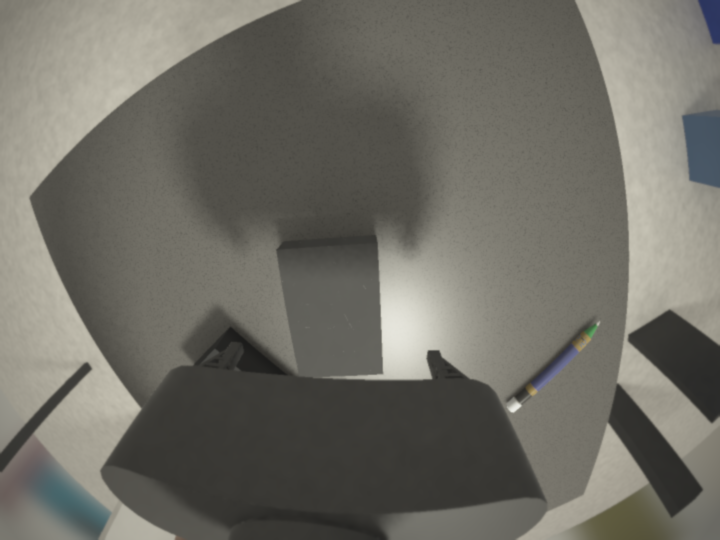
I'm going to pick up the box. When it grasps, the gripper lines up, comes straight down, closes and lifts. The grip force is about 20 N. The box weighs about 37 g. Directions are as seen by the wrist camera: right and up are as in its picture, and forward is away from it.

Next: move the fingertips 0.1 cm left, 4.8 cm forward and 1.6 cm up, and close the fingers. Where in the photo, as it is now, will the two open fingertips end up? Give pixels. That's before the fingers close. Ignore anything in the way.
(264, 311) and (413, 316)

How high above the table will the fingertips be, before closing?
1.6 cm

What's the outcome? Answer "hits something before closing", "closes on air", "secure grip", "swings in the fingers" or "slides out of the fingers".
secure grip

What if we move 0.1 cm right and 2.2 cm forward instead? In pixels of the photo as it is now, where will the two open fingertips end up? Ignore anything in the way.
(256, 339) and (421, 345)

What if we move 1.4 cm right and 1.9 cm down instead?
(266, 378) and (447, 383)

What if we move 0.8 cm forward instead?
(247, 344) and (423, 350)

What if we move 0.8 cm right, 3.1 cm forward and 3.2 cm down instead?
(271, 381) and (426, 386)

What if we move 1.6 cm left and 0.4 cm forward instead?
(221, 344) and (398, 353)
